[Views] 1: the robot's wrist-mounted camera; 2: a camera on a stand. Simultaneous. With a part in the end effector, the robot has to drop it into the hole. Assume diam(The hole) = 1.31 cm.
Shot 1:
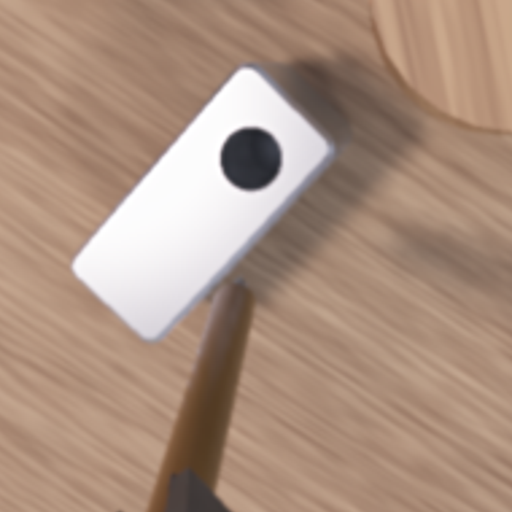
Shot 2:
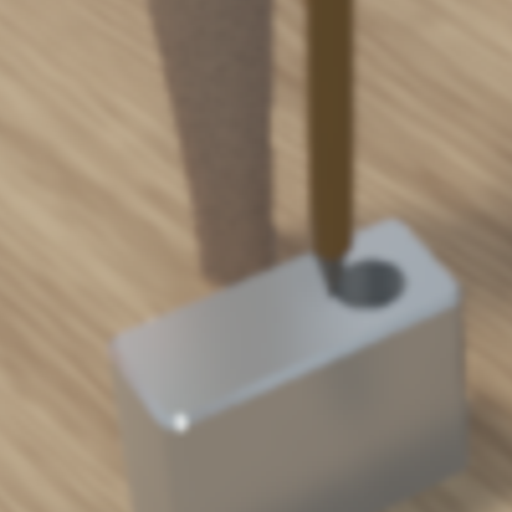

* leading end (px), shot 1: [241, 278]
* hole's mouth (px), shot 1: [250, 159]
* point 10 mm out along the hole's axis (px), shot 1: [241, 163]
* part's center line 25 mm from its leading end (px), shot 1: [229, 323]
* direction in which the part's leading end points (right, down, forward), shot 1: [0.12, -0.40, 0.91]
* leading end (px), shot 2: [331, 297]
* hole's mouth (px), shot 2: [369, 284]
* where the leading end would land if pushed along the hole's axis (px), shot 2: [337, 368]
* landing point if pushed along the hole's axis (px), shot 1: [255, 263]

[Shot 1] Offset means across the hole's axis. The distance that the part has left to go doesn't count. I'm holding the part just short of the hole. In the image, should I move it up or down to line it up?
up

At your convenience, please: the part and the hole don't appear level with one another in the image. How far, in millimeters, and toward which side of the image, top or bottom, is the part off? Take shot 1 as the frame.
Toward the bottom, 21 mm

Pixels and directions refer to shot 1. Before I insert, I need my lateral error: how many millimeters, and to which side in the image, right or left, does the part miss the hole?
1 mm, right

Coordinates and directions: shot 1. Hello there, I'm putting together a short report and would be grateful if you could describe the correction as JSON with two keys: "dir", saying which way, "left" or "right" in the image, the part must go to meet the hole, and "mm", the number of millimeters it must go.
{"dir": "left", "mm": 1}

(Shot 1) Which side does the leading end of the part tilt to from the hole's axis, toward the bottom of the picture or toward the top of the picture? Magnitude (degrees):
7° up

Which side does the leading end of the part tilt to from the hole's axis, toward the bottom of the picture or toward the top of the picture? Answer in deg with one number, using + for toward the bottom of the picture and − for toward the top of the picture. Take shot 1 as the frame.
-7

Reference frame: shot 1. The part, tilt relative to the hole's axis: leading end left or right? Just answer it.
left

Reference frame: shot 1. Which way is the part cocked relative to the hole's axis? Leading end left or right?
left
